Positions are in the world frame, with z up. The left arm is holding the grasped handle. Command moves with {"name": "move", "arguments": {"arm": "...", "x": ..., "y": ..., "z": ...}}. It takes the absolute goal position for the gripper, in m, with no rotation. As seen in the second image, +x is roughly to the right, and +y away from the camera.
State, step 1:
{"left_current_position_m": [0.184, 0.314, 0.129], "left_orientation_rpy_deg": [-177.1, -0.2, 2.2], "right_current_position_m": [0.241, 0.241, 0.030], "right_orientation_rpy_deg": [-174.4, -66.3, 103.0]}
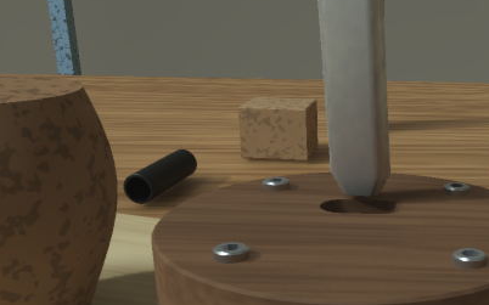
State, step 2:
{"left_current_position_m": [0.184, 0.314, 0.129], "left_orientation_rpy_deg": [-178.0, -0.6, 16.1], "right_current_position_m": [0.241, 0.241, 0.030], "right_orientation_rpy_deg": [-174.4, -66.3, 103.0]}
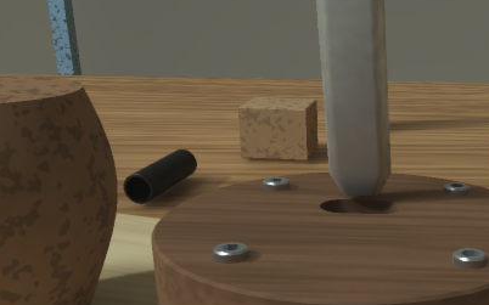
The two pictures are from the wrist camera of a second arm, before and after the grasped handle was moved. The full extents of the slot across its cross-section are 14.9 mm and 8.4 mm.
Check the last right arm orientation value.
[-174.4, -66.3, 103.0]

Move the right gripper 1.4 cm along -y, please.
{"name": "move", "arguments": {"arm": "right", "x": 0.241, "y": 0.227, "z": 0.030}}
